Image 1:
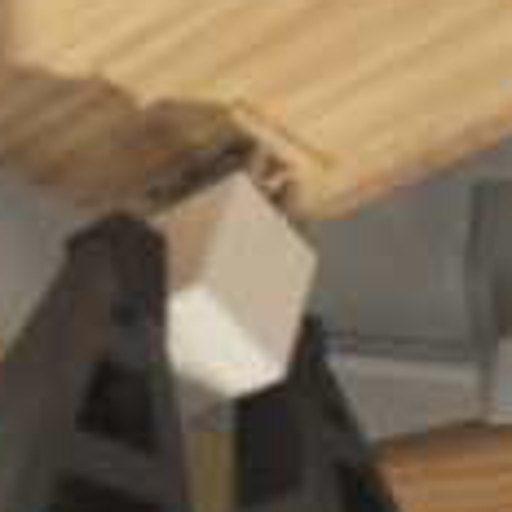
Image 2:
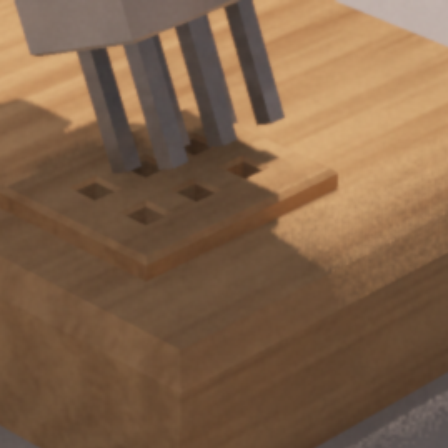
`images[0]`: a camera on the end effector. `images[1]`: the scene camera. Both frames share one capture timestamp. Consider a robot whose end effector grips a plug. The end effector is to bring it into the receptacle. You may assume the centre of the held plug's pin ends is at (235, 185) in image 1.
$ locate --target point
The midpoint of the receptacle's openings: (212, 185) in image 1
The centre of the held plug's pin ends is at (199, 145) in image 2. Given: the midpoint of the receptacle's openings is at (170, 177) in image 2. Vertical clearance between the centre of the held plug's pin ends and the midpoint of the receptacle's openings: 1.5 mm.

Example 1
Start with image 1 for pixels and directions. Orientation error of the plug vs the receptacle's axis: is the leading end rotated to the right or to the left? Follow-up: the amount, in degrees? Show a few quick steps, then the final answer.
Leading end at (235, 185)
20 mm back along its center line: (183, 322)
If it were straight, that would be at (246, 369)
The difference has a component of 59.1 px to the left
At about 11.28 px/mm, that's 59.1 / 11.28 = 5.2 mm
Its back end leans asin(5.2 / 20) = 15° that way, so its leading end points to the right
=> Right, 15 degrees
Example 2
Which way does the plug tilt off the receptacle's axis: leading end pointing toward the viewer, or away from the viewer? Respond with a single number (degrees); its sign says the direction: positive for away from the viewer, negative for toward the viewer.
19
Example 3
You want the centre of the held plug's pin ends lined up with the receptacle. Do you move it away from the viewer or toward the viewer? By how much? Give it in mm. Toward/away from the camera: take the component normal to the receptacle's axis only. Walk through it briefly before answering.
Image 1: leading end at (235, 185), receptacle at (212, 185)
Image 2: leading end at (199, 145), receptacle at (170, 177)
Let g be the gap along the axis, d the offset away from image 1's camera, and s the offset to the right in image 1
s ≈ 2.3 mm
In image 1 it looks 0.1 mm out along the axis: 0.83 g + 0.56 d - 0.01 s = 0.1
In image 2 it looks 2.4 mm out along the axis: 0.89 g - 0.46 d + 0.05 s = 2.4
Solving: g = 1.5 mm, d = -2.0 mm
=> Away, 2.0 mm
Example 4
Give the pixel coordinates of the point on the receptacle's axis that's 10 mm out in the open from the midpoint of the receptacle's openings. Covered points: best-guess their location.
(216, 271)
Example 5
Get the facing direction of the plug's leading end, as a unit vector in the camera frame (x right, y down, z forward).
[0.28, -0.57, 0.78]
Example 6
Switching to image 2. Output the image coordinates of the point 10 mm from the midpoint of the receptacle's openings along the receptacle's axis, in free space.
(172, 49)
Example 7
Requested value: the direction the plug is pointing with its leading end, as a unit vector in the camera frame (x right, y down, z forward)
[0.26, 0.92, 0.29]
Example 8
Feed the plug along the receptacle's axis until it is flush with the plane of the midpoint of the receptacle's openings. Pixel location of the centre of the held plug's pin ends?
(199, 163)
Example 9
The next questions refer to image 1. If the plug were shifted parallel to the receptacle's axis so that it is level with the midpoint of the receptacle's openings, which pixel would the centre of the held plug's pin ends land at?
(235, 173)
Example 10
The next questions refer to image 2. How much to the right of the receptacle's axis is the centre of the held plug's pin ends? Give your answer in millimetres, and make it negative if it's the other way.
2.1
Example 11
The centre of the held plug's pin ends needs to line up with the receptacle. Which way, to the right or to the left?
Left
